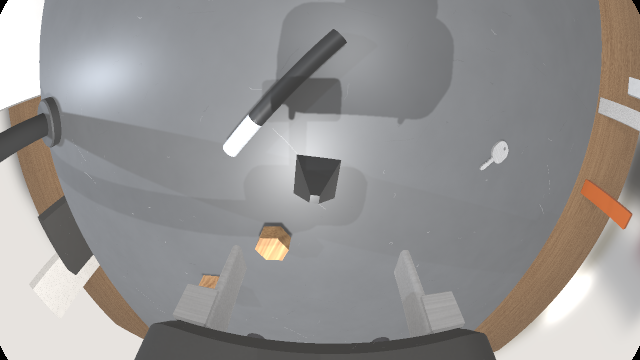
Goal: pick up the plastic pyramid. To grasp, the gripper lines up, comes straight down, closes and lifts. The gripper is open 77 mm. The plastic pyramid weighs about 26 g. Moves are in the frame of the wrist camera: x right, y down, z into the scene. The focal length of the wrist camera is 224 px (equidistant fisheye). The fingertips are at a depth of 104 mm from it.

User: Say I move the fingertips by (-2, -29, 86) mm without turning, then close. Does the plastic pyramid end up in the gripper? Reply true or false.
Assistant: true

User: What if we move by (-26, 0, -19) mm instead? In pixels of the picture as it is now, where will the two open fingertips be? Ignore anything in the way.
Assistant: (181, 264) and (351, 280)

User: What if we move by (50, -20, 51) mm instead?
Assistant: (336, 207) and (435, 207)
